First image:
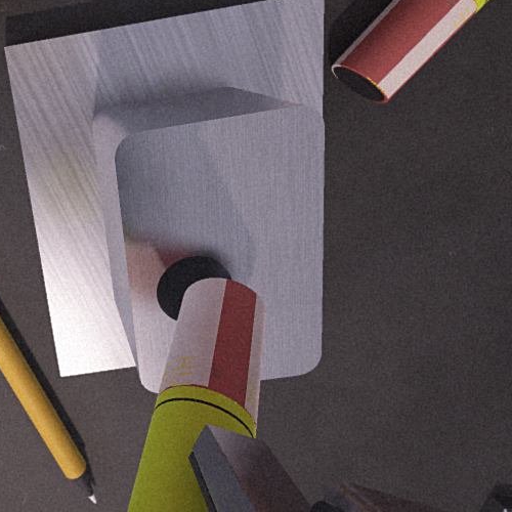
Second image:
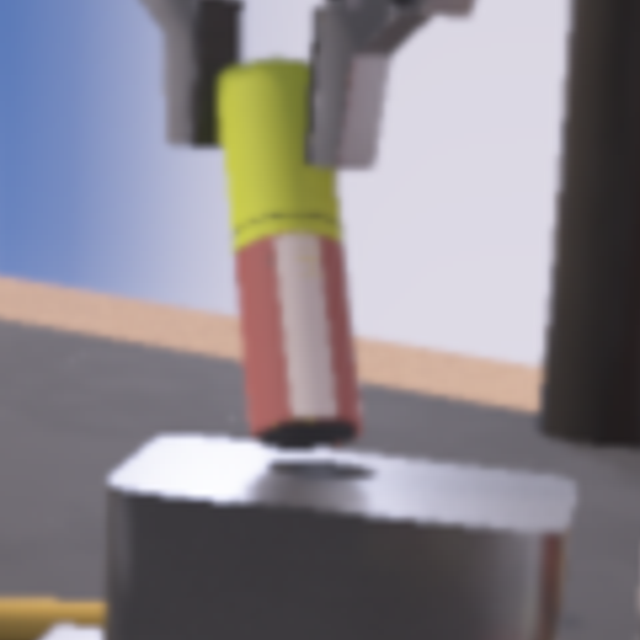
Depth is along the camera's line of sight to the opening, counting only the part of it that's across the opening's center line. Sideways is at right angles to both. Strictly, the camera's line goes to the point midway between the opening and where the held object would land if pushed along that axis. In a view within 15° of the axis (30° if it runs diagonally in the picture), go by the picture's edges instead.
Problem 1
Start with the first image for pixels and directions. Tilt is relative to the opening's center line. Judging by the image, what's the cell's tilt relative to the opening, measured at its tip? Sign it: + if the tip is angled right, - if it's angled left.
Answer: 29.9°
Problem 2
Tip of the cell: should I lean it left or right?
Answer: Left.
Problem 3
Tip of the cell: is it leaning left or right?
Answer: Right.
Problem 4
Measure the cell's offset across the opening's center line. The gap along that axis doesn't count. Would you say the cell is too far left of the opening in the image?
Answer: No
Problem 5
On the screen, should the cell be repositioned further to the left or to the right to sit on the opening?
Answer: It should be repositioned further to the left.
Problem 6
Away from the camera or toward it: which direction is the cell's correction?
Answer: Toward the camera.
